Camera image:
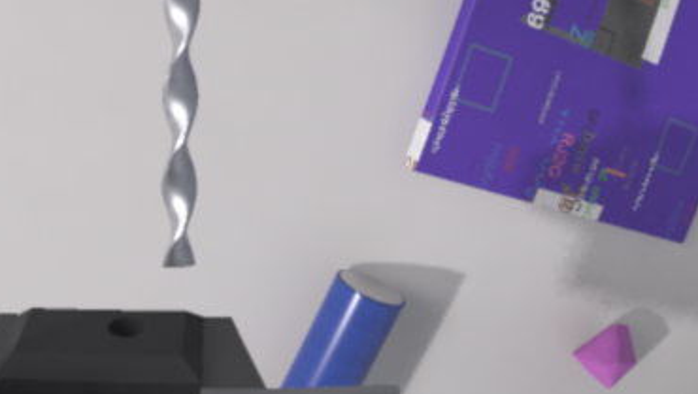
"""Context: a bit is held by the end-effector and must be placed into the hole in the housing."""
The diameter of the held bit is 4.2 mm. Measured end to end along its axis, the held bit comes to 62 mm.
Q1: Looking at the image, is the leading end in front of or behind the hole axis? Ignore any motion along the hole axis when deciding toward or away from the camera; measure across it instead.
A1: behind

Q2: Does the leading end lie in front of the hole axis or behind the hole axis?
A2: behind

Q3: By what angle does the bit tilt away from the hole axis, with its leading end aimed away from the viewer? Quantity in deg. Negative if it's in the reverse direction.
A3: -10

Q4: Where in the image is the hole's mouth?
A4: (126, 327)

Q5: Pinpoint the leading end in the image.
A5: (178, 265)

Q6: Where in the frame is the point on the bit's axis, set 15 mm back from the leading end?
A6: (179, 140)

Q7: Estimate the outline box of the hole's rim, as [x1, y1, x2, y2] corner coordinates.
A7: [107, 317, 146, 337]

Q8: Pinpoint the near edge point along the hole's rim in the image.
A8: (126, 337)

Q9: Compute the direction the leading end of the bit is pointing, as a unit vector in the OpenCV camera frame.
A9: [-0.02, 0.99, 0.10]

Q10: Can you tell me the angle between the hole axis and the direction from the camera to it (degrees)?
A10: 59

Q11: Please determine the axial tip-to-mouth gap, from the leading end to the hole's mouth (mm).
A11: 4

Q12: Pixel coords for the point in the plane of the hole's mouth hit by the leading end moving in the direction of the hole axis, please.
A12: (179, 298)

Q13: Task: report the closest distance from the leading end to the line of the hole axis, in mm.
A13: 9
